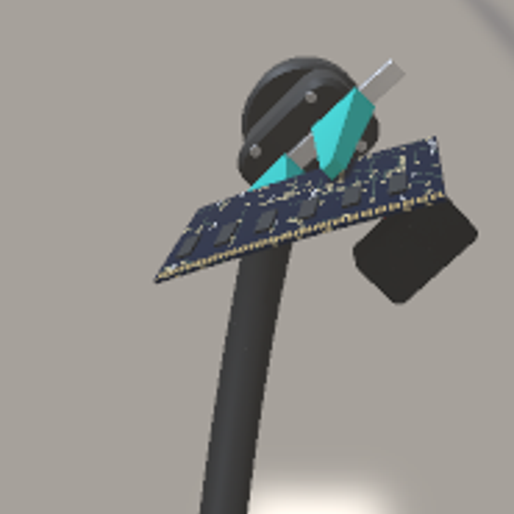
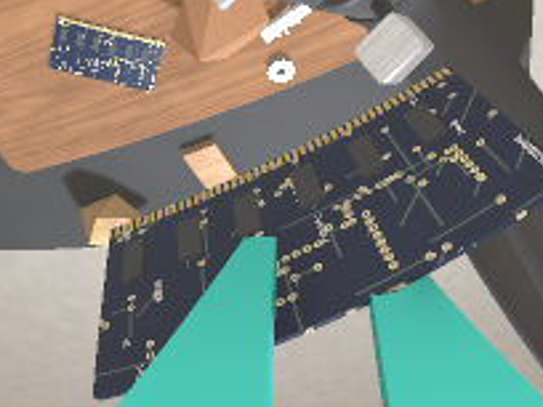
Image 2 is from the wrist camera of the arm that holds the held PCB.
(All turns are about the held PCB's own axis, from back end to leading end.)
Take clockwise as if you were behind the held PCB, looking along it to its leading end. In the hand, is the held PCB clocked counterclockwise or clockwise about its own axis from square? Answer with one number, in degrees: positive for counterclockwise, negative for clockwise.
24.2

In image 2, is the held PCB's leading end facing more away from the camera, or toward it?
Away
